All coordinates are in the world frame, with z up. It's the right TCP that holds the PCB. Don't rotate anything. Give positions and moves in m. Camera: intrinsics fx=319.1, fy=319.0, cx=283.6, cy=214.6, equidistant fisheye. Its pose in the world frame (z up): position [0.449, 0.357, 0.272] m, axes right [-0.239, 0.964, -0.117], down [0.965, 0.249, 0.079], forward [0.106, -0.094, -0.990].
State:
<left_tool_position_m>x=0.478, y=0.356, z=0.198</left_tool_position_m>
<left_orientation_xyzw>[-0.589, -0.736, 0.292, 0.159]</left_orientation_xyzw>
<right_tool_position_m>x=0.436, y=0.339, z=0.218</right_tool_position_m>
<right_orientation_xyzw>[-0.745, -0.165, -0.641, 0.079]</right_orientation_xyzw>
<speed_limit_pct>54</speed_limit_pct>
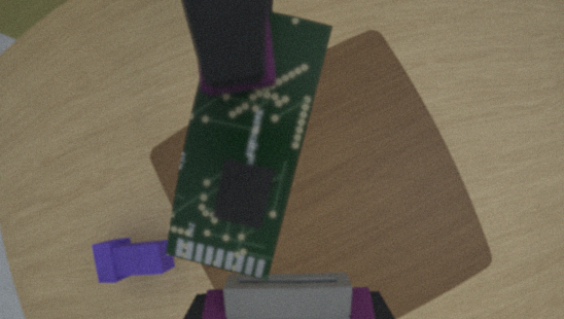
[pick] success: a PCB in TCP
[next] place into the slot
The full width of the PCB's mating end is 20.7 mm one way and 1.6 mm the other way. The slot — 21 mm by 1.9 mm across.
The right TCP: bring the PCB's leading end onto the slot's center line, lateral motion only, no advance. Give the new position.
x=0.432, y=0.352, z=0.211
